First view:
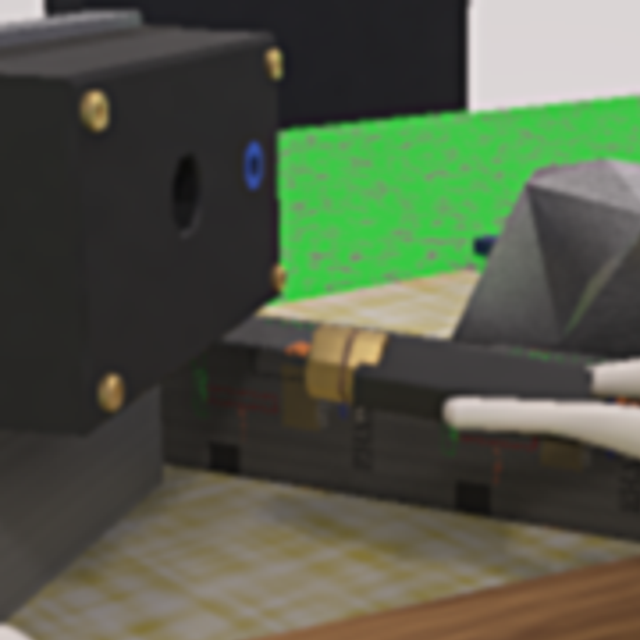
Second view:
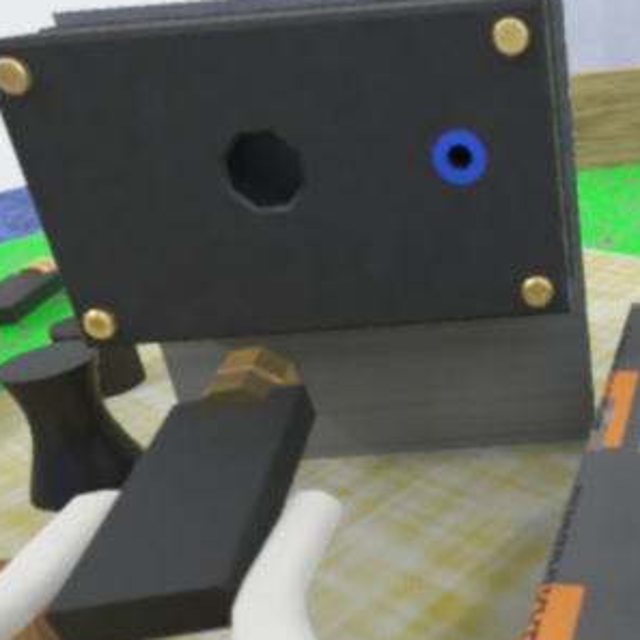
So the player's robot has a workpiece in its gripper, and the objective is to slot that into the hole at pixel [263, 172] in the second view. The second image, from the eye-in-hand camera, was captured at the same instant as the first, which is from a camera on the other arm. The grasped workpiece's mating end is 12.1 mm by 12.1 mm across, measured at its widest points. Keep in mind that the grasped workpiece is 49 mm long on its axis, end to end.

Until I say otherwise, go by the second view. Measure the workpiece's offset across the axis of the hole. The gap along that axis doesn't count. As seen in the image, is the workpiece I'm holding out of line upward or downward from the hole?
downward
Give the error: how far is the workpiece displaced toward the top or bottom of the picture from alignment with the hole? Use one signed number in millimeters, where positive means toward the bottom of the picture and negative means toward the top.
+27.8 mm
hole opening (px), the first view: (188, 194)
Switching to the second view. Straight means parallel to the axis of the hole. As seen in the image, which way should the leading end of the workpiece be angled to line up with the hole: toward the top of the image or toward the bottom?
bottom
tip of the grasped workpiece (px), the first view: (315, 359)
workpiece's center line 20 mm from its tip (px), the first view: (426, 378)
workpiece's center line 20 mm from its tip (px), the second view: (222, 457)
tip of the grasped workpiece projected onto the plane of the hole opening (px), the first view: (195, 350)
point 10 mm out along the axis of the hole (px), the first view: (243, 198)
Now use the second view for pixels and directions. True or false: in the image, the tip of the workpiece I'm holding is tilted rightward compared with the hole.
False
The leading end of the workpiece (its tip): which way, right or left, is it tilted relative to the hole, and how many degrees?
Left, 3°
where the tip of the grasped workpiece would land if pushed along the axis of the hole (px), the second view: (300, 323)
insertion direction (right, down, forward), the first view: [-0.99, -0.07, 0.14]
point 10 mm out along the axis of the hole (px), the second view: (242, 187)
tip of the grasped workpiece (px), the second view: (260, 378)
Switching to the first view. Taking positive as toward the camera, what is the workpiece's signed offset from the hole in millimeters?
-7.0 mm
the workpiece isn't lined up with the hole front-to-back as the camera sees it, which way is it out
back, away from the camera
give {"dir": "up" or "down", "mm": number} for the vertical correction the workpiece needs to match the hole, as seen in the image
{"dir": "up", "mm": 27.0}
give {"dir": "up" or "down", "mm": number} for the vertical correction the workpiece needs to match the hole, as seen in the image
{"dir": "up", "mm": 27.0}
